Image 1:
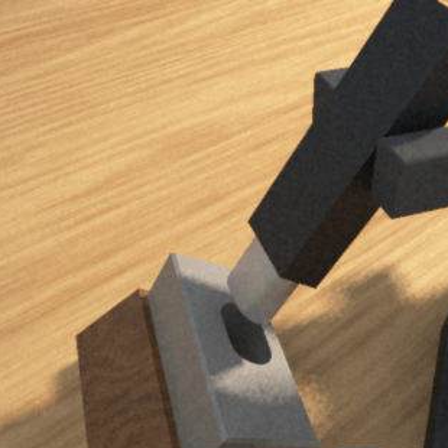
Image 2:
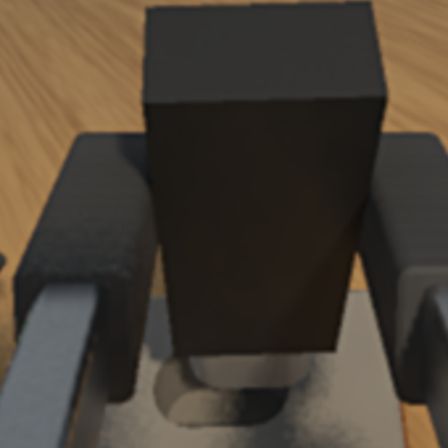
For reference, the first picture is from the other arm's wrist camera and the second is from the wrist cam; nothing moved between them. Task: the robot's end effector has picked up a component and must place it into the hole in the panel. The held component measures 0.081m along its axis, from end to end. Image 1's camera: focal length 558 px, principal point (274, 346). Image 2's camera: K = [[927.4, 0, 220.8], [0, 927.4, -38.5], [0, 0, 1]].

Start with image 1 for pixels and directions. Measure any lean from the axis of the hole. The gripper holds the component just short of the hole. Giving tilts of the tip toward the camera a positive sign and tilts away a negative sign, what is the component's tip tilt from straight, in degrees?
+6.1°
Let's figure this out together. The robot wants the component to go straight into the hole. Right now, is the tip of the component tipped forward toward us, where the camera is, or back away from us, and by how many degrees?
Forward toward us, 6.1 degrees.
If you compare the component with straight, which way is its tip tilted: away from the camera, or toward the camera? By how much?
Toward the camera, 6.1 degrees
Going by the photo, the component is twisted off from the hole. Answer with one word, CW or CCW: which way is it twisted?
CCW
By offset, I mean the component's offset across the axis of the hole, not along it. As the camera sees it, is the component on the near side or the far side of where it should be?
the far side
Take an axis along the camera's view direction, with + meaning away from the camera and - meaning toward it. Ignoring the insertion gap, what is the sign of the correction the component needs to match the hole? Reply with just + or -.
-
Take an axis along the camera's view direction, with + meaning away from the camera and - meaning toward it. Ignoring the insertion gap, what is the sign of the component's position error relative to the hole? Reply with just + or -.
+
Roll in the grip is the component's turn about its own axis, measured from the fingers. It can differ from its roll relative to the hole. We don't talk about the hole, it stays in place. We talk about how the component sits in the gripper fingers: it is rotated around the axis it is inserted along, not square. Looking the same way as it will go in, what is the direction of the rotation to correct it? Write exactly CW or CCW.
CW
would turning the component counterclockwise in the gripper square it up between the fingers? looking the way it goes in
no
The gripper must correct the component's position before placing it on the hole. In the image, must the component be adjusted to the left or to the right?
To the right
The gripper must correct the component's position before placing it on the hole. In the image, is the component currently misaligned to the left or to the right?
To the left
